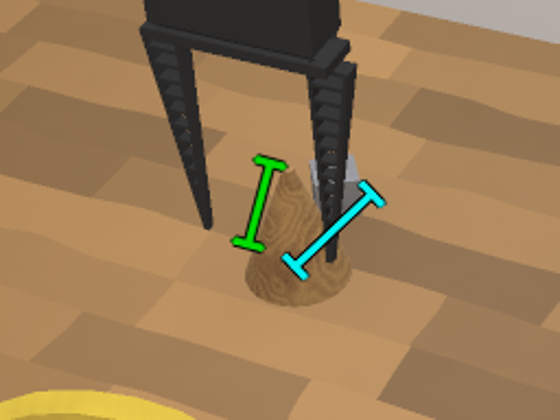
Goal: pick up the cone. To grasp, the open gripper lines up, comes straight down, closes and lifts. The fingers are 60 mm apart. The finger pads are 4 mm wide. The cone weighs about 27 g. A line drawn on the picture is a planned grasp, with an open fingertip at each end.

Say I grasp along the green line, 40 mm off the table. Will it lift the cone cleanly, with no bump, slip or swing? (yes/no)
no
